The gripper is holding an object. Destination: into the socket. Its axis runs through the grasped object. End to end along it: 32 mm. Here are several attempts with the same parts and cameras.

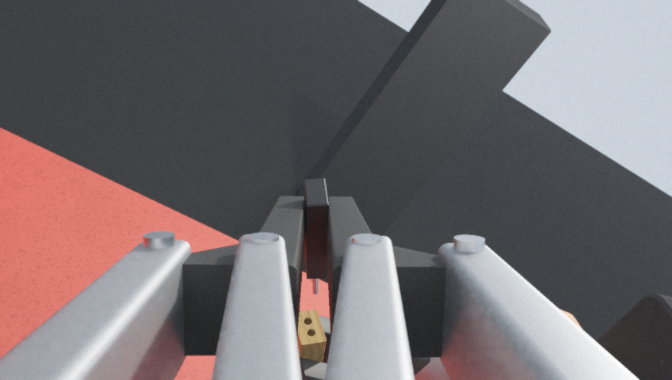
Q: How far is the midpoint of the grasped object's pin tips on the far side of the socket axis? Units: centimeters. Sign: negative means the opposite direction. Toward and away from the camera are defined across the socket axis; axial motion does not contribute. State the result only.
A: +0.37
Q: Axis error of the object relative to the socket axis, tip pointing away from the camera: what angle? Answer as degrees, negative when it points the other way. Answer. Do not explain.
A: +4
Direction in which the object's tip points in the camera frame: [-0.03, 0.71, 0.70]

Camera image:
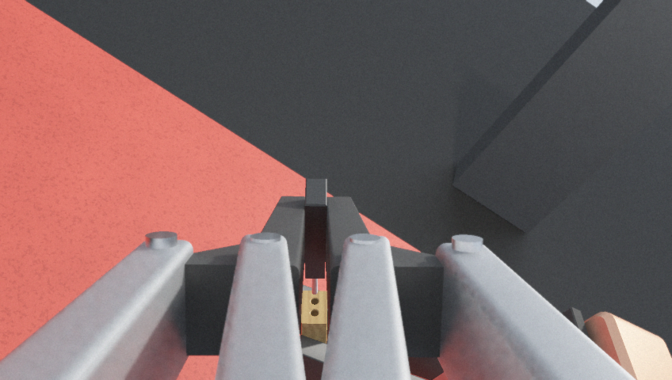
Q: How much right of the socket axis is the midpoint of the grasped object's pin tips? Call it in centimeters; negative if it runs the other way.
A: 0.00
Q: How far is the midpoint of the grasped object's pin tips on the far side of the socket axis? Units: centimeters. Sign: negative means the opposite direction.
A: 0.00
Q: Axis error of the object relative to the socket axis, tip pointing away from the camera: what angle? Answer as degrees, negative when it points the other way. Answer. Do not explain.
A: 0
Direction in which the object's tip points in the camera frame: [-0.03, 0.71, 0.70]

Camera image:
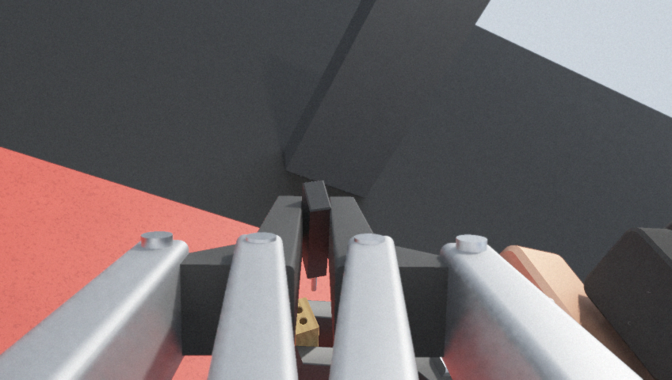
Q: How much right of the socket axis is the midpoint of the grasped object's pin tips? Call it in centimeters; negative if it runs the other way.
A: +0.28
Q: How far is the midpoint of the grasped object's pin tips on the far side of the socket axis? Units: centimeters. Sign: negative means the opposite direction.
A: +0.09
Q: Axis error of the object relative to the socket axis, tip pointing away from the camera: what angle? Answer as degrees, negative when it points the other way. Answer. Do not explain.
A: +3
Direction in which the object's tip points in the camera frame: [-0.06, 0.67, 0.74]

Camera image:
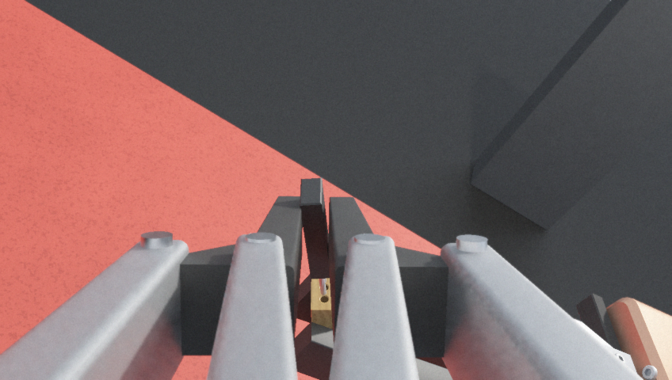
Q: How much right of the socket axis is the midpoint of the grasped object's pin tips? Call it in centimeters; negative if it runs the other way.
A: -0.01
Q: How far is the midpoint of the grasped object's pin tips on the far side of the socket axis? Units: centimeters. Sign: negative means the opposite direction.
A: -0.01
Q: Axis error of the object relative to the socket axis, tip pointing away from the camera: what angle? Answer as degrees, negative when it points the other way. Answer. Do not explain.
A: -1
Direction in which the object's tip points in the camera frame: [0.07, 0.72, 0.69]

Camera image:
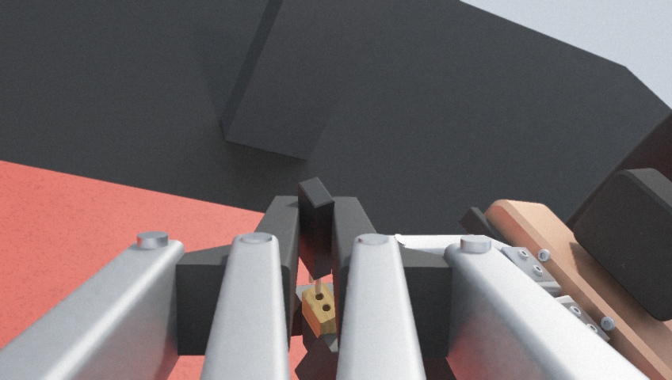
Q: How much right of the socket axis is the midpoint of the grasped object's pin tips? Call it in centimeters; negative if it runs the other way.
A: -0.20
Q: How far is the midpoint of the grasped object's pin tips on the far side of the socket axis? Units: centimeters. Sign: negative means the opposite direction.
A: +0.38
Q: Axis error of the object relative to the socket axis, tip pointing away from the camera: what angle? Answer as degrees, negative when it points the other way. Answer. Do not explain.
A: -3
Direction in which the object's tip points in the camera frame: [-0.03, 0.71, 0.70]

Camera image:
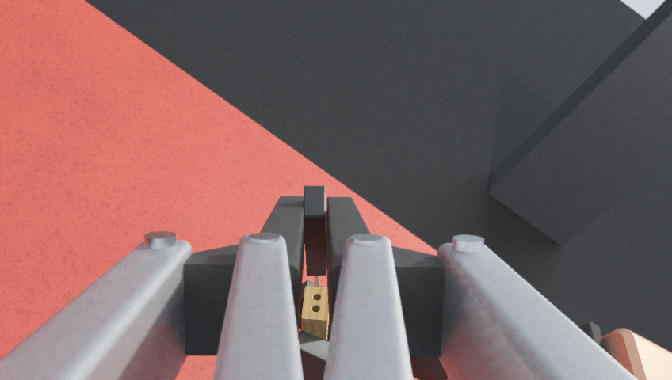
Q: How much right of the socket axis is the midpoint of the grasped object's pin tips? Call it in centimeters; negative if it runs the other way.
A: +0.01
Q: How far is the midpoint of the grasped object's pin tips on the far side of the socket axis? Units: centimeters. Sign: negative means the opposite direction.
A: +0.30
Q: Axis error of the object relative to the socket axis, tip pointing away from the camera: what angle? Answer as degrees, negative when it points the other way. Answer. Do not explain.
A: +9
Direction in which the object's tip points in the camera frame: [-0.01, 0.60, 0.80]

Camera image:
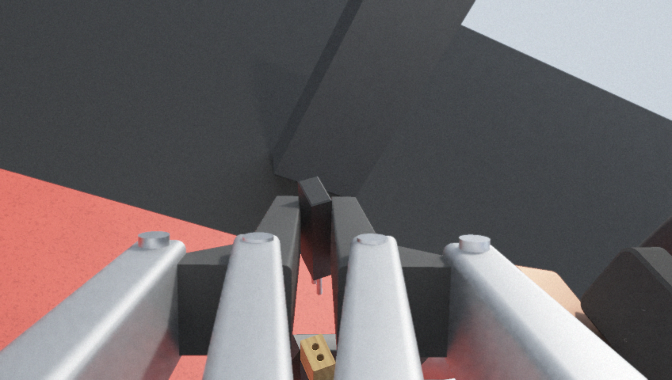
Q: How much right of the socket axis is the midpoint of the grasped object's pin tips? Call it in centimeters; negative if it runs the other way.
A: -0.05
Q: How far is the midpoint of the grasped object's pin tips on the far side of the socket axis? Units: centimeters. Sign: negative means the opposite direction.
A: +0.22
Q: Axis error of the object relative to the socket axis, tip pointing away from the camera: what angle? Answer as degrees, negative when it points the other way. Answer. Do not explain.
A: -1
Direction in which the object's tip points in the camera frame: [-0.01, 0.73, 0.69]

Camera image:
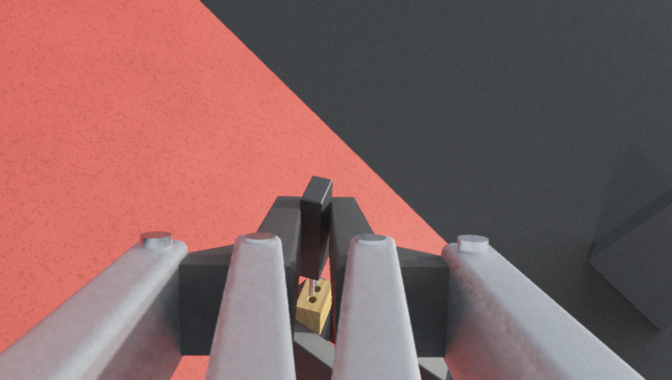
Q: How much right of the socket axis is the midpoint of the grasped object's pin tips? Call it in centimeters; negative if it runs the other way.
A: -0.02
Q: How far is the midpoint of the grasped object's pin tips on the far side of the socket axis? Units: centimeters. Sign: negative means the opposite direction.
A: 0.00
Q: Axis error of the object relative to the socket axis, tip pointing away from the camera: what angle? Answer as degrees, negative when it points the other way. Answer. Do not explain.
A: 0
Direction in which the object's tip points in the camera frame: [-0.04, 0.74, 0.67]
